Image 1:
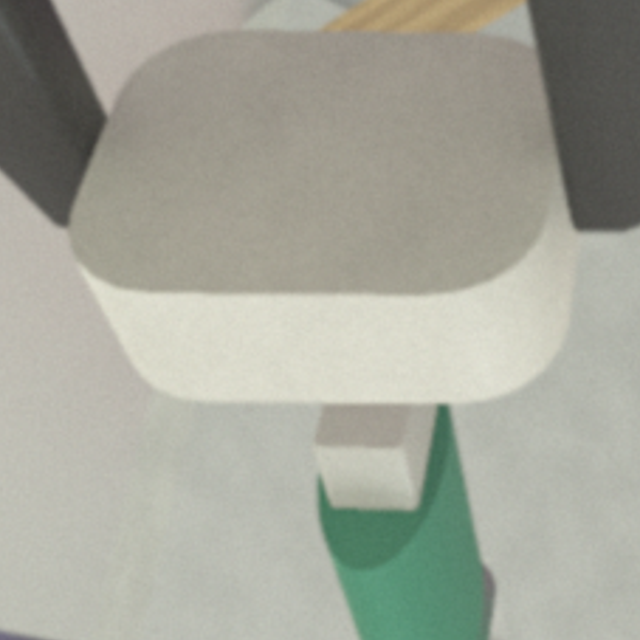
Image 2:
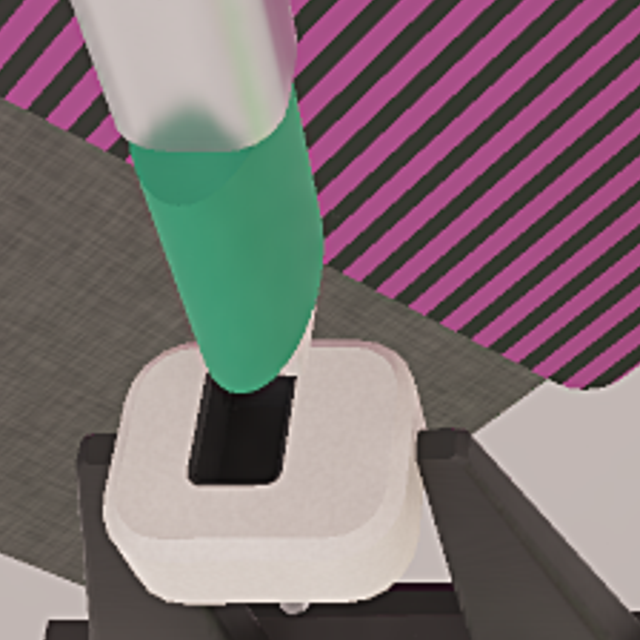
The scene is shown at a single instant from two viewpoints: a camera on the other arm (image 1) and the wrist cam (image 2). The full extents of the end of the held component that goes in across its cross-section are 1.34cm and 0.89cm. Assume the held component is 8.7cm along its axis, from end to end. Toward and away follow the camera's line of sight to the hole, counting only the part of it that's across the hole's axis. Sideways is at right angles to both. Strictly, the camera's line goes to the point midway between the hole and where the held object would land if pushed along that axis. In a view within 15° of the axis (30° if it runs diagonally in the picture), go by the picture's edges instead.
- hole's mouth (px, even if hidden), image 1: [401, 262]
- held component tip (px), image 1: [368, 393]
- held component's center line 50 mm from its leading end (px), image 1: [431, 625]
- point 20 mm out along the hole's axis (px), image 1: [441, 392]
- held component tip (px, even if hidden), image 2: [274, 323]
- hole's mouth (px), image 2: [242, 423]
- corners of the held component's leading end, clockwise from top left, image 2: [245, 272], [319, 274], [304, 375], [227, 374]
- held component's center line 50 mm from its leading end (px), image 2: [200, 54]
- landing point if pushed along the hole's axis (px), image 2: [308, 411]
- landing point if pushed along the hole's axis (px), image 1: [315, 247]
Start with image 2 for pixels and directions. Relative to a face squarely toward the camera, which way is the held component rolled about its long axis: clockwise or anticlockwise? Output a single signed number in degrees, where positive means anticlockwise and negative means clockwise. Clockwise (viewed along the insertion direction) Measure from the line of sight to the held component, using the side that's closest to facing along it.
-21
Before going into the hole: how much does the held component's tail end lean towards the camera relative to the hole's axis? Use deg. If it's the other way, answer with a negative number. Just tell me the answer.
2
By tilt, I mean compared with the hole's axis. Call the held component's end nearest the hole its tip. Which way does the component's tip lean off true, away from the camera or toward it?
Away
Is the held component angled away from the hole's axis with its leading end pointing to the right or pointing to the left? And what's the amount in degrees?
left, 3°
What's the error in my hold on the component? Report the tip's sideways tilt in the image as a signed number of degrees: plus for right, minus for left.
-3°
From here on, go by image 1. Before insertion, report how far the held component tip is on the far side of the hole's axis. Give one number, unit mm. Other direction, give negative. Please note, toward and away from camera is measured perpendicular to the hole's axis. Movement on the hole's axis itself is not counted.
4.6
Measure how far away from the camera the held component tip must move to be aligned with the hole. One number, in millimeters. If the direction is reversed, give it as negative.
-4.6
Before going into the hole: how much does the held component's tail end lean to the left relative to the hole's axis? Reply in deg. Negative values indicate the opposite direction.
3
